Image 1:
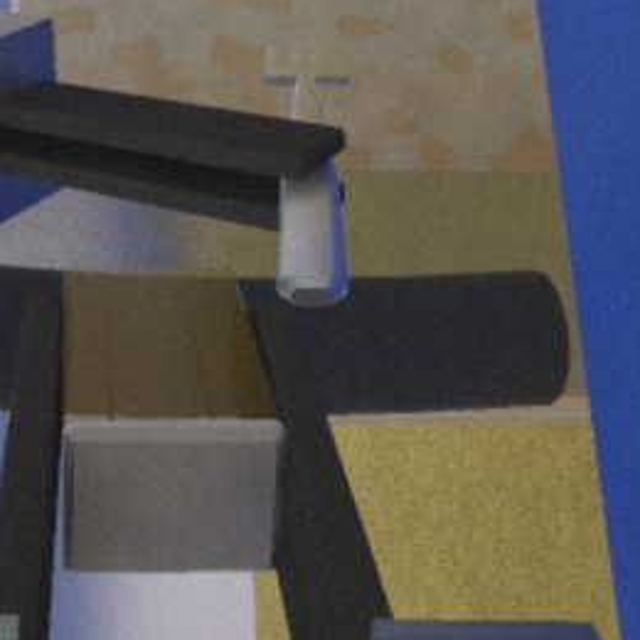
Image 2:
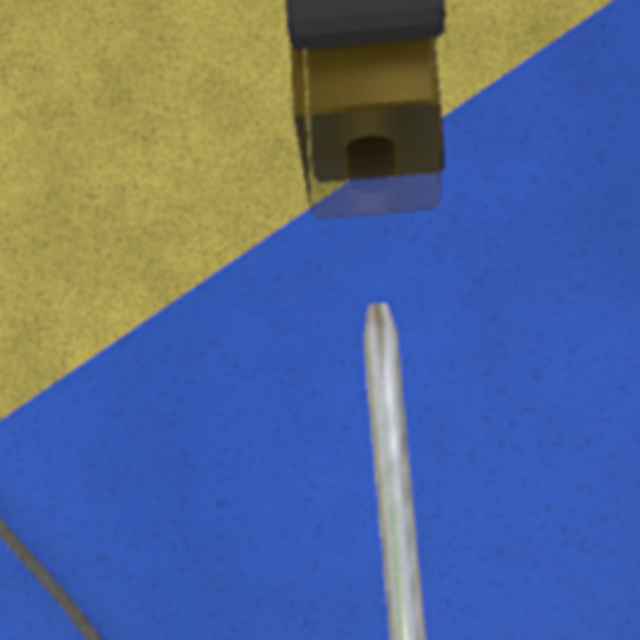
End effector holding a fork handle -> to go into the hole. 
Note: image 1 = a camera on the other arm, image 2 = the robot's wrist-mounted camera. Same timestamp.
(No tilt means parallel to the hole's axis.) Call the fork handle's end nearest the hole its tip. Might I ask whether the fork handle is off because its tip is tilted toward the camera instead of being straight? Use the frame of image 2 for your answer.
Yes
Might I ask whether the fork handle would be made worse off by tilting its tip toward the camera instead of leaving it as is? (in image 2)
Yes
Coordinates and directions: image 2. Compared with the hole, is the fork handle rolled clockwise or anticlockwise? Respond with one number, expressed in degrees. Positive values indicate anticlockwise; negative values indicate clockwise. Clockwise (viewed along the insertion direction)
-4
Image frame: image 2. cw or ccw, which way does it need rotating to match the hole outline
ccw
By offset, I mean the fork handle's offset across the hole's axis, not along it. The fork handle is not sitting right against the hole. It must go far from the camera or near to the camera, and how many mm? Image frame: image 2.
Near to the camera, by 21.1 mm.
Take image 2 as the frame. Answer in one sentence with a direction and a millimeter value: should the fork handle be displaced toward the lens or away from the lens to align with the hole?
It should be displaced 21.1 mm toward the lens.
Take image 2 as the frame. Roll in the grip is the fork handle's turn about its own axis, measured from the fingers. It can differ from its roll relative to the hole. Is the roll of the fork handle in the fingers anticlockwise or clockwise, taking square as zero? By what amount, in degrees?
1 deg clockwise
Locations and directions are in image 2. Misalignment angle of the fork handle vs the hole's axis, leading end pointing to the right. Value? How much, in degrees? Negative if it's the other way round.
-1
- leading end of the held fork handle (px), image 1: (312, 296)
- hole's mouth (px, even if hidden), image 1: (147, 325)
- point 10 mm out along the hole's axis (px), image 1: (143, 291)
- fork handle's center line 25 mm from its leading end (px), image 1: (310, 231)
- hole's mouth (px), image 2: (371, 165)
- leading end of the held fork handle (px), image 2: (377, 310)
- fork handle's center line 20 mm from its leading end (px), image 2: (392, 468)
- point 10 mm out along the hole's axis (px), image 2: (376, 244)
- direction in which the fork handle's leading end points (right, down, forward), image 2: [-0.08, -0.98, 0.18]
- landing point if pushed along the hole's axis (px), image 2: (374, 264)
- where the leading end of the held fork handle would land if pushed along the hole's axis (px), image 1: (322, 318)
